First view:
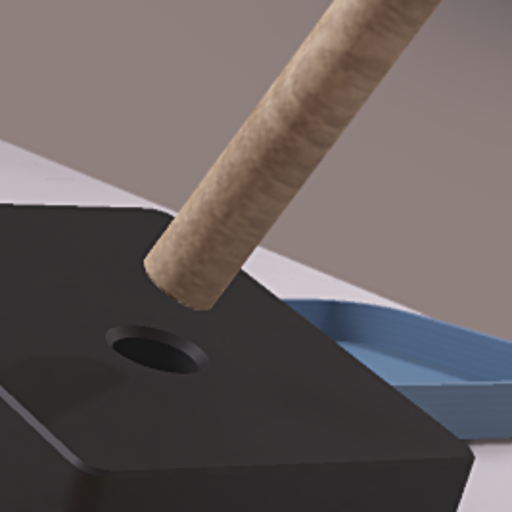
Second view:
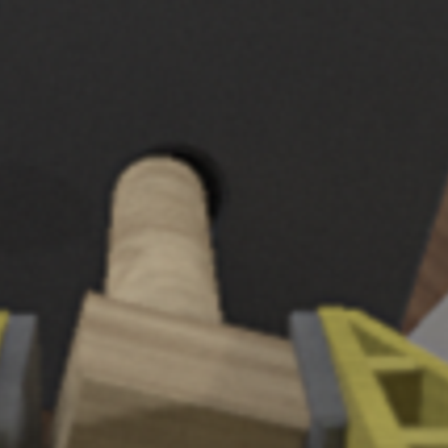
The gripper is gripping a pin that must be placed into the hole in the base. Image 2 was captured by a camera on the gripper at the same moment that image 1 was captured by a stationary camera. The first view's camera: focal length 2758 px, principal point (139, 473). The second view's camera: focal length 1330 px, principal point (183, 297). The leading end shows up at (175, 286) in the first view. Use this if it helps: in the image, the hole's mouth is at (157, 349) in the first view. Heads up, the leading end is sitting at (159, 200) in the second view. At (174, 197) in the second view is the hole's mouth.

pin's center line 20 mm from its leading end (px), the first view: (267, 163)
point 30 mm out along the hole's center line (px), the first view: (220, 131)
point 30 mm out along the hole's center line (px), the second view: (122, 200)
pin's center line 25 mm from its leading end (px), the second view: (160, 270)
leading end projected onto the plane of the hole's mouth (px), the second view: (172, 199)
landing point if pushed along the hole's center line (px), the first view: (157, 349)
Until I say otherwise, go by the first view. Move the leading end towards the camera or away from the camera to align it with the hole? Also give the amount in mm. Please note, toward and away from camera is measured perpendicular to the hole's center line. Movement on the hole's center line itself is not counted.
0.3 mm away
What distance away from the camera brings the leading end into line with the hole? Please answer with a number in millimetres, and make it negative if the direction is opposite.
0.3
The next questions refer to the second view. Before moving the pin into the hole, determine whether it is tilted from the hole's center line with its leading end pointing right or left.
left
